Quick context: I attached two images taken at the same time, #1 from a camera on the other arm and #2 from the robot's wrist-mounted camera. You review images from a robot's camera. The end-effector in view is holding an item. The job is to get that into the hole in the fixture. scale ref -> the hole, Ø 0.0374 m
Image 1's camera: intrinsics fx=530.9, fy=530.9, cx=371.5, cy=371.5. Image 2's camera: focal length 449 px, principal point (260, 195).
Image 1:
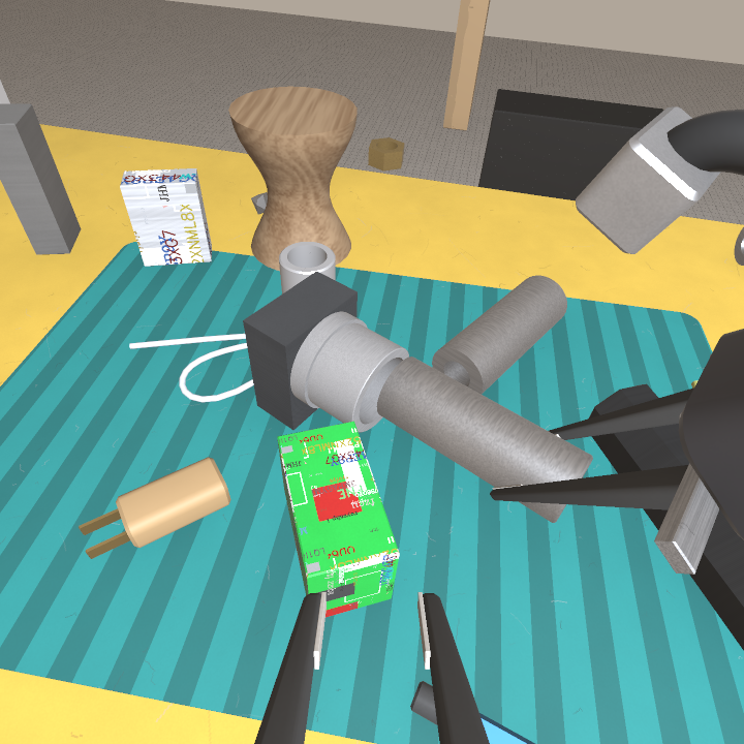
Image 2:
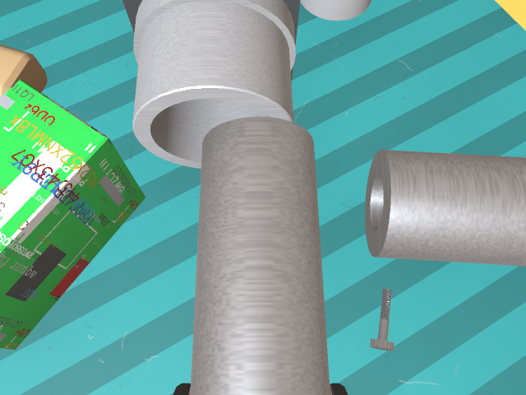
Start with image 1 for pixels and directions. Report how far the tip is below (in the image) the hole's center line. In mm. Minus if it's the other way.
-6
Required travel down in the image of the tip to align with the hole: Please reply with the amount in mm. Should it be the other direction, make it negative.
6
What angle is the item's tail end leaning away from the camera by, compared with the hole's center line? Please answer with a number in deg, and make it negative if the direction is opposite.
-1
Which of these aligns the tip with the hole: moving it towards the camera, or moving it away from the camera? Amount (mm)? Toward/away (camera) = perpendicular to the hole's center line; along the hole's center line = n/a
14 mm towards
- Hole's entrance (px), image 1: (382, 391)
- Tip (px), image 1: (397, 386)
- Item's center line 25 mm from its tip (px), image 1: (438, 410)
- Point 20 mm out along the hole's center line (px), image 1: (416, 411)
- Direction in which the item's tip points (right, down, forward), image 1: [-0.78, -0.46, 0.41]
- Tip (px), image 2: (258, 147)
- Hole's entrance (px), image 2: (214, 135)
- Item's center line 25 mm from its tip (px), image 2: (258, 223)
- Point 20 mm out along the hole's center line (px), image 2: (213, 197)
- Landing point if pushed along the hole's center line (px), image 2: (258, 146)
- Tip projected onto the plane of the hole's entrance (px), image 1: (396, 386)
